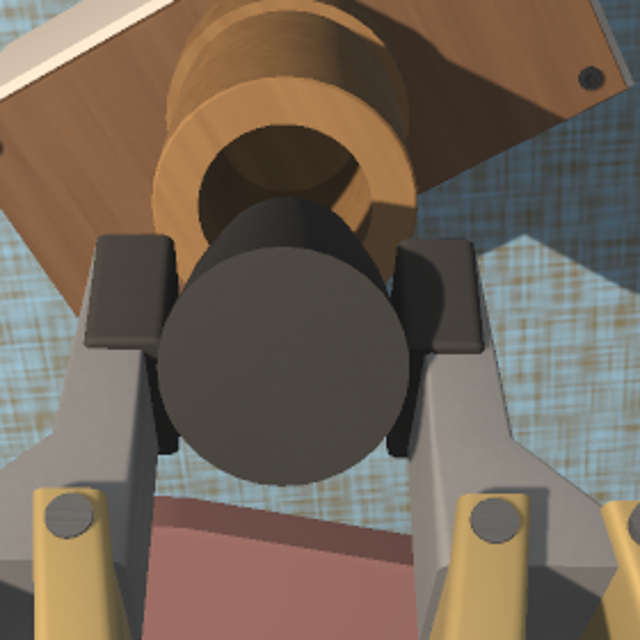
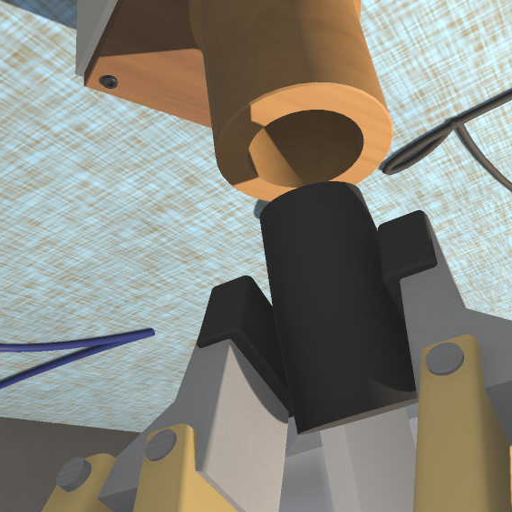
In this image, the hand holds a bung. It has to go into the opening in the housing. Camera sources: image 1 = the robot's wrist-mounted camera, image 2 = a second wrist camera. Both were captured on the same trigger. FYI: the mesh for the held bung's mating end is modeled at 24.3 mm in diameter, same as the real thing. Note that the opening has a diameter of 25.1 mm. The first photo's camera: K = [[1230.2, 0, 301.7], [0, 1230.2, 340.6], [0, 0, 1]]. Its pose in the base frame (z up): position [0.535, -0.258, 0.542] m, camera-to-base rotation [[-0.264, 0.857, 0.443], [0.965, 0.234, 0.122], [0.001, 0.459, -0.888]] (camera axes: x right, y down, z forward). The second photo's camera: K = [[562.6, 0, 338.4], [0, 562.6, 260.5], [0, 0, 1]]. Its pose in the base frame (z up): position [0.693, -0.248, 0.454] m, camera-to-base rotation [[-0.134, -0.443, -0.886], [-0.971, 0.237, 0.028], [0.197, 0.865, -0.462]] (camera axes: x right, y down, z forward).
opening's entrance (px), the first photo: (284, 208)
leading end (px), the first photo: (288, 273)
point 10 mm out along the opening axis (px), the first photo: (284, 235)
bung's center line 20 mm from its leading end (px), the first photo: (286, 314)
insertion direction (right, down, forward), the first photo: [0.00, -0.46, 0.89]
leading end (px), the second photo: (311, 207)
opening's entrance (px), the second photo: (306, 151)
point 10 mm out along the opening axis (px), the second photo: (314, 189)
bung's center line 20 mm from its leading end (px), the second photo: (337, 303)
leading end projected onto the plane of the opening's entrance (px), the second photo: (297, 145)
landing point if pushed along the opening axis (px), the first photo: (289, 228)
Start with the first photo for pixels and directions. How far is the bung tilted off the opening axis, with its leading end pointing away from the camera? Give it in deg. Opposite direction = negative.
10.2
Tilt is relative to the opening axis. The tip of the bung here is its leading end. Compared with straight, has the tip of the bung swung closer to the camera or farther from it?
farther
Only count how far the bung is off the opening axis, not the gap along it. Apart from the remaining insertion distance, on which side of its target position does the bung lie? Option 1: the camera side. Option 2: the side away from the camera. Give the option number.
2
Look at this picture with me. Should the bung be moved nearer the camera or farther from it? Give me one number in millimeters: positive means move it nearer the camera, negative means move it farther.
+3.0 mm
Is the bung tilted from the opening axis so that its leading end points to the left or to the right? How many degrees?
0.5° right
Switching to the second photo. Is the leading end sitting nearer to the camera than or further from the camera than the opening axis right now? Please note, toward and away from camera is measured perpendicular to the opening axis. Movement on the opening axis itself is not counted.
nearer
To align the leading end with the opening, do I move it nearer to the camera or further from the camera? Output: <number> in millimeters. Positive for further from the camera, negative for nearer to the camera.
2.7
